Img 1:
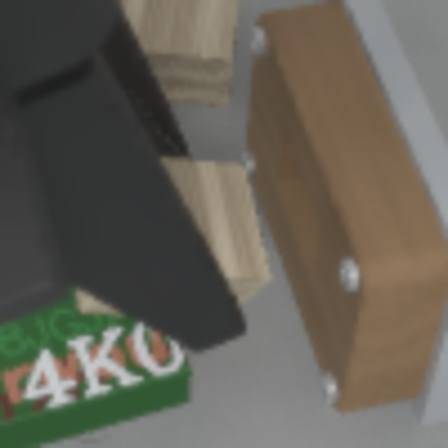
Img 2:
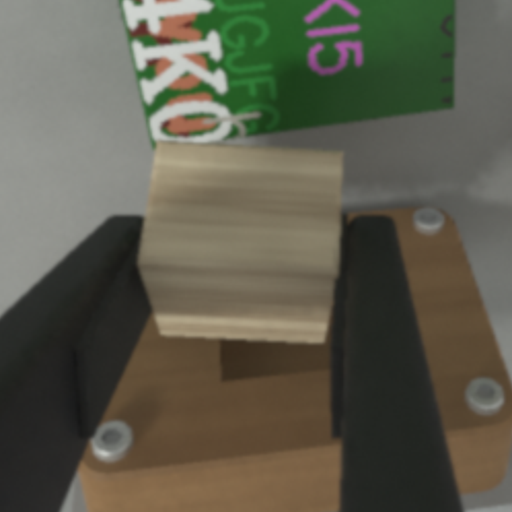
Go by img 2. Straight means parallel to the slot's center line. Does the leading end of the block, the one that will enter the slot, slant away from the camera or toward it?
away
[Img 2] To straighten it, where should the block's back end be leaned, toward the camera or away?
It should be leaned away from the camera.
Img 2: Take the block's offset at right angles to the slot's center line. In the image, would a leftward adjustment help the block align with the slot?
No
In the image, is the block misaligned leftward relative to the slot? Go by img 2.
Yes
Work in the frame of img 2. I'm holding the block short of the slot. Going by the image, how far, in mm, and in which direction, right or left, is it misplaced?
7.3 mm, left
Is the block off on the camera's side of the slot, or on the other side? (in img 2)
the camera's side
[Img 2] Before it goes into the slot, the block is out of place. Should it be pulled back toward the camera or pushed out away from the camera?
Pushed out
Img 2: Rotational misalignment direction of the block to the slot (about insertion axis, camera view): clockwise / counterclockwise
clockwise
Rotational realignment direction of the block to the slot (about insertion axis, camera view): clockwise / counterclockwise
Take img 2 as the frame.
counterclockwise
